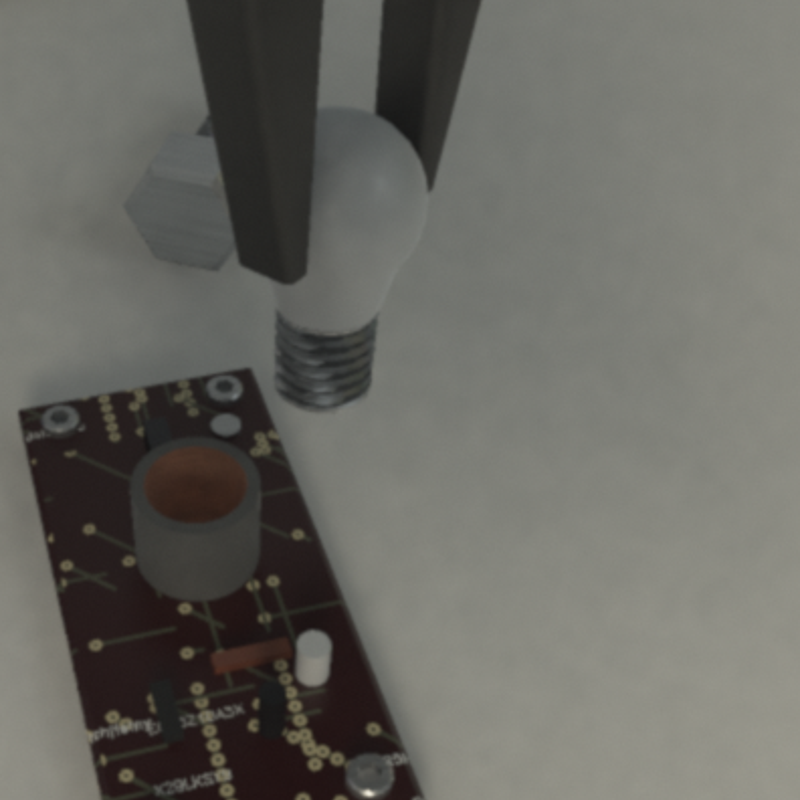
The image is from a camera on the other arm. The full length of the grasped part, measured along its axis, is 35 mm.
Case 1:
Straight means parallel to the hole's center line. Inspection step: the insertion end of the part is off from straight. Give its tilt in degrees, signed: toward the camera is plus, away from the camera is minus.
7°
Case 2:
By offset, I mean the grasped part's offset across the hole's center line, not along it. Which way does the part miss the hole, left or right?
right
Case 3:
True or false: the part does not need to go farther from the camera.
True
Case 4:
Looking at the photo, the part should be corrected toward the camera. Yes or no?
Yes
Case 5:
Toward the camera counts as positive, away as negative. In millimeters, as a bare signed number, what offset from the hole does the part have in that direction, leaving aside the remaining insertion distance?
-8.2
